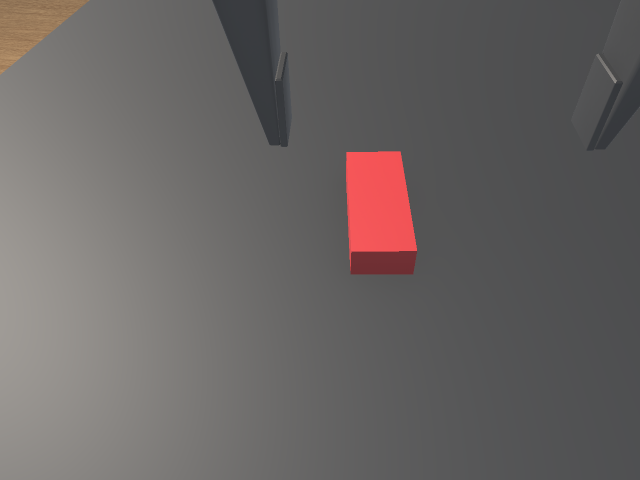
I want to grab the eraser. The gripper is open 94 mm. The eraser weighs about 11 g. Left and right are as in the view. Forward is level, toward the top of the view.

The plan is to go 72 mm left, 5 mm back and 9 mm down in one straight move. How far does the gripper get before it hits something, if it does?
All the way
